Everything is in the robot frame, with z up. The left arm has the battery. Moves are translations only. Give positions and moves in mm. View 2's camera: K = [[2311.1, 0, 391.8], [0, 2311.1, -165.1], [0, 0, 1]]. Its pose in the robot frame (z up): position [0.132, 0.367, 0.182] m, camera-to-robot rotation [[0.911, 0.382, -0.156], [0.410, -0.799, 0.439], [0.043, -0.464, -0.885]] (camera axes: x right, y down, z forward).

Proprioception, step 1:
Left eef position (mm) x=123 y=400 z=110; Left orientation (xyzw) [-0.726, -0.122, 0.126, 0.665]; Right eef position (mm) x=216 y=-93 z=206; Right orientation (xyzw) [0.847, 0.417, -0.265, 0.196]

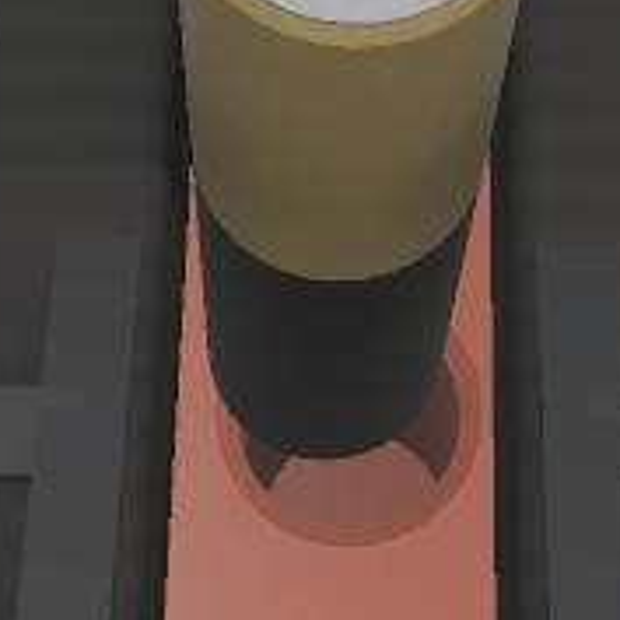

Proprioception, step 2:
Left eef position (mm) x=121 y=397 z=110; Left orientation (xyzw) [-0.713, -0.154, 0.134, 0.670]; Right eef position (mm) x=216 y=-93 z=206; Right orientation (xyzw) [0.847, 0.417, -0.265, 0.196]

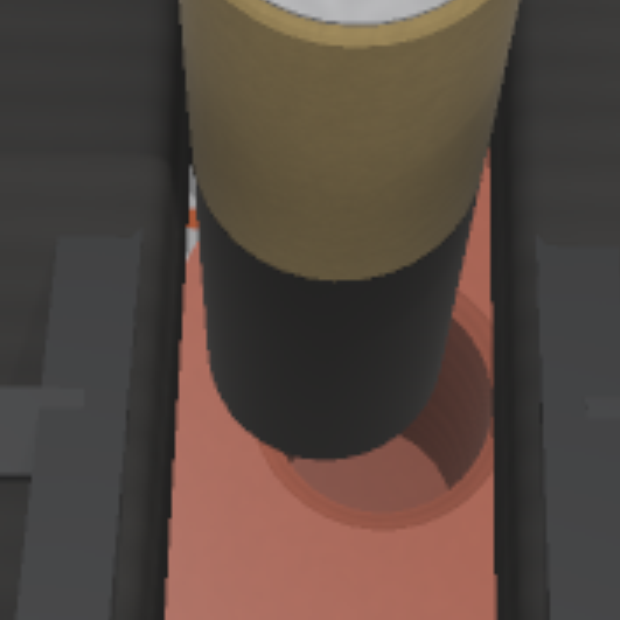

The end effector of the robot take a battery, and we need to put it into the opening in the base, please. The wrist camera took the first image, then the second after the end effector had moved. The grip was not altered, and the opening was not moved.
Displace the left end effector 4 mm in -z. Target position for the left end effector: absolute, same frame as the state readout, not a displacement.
x=121 y=397 z=106
